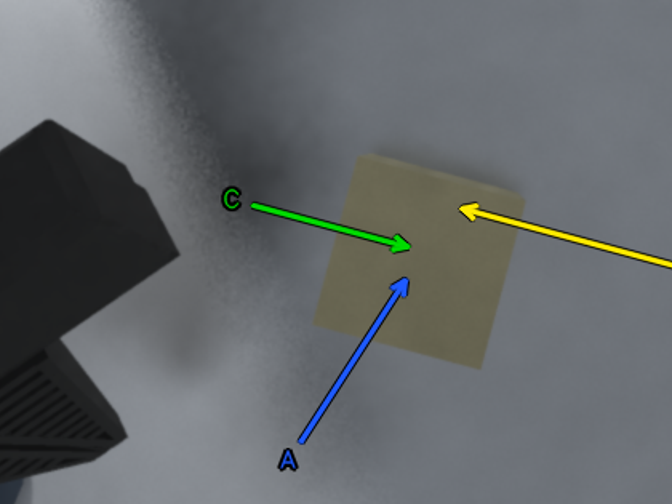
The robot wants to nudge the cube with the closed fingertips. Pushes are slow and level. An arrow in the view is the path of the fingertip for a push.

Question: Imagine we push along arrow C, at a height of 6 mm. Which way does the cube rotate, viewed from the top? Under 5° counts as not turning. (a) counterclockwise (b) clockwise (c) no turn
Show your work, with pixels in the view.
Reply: The push goes from (253, 205) to (407, 246).
In the view, it goes mostly right.
The center of mass is at (422, 254). Projected to the push's height, it's at (424, 248).
The push's line passes through the center of mass.
Pushing right, through the center of mass, slides it with almost no turn.
Answer: c
